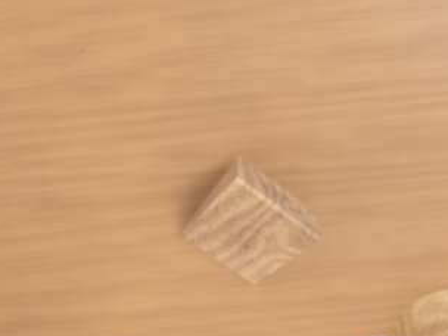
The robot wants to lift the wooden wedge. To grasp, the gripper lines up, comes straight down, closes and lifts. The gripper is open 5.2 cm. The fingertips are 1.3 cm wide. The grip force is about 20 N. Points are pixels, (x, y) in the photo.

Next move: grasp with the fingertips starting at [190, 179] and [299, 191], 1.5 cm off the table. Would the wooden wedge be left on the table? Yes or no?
Yes
